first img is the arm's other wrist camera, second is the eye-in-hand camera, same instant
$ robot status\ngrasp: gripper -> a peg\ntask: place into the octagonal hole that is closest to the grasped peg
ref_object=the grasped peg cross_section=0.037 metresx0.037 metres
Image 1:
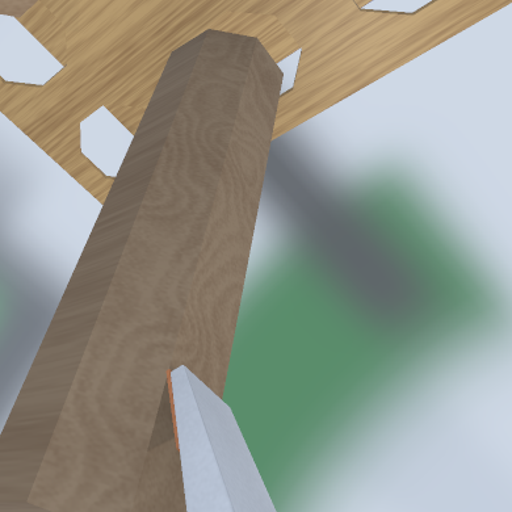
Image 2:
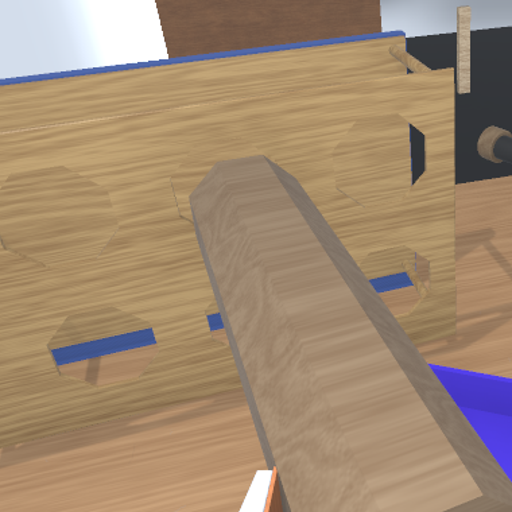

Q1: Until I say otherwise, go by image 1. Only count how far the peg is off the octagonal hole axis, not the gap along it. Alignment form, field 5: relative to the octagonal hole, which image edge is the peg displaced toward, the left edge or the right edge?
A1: Left edge
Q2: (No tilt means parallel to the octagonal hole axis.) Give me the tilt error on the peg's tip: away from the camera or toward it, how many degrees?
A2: Toward the camera, 4.1°
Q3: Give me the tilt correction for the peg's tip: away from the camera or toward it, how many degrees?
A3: Away from the camera, 4.1°
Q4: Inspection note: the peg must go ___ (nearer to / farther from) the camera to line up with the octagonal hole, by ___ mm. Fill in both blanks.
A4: Nearer to, 1.4 mm
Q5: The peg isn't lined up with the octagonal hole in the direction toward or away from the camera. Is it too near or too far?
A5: Too far
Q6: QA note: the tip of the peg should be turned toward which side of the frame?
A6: Left
